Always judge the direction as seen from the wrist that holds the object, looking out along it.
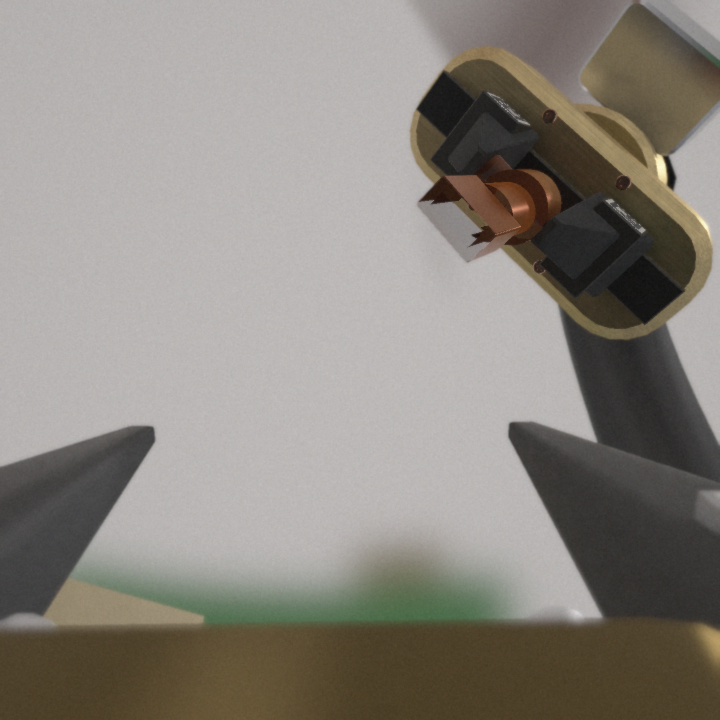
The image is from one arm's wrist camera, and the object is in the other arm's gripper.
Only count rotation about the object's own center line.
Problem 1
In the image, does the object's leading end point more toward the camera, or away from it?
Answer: Toward
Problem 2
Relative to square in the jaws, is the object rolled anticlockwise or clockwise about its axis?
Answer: Anticlockwise
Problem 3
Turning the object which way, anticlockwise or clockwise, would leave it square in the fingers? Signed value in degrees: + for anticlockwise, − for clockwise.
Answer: -5
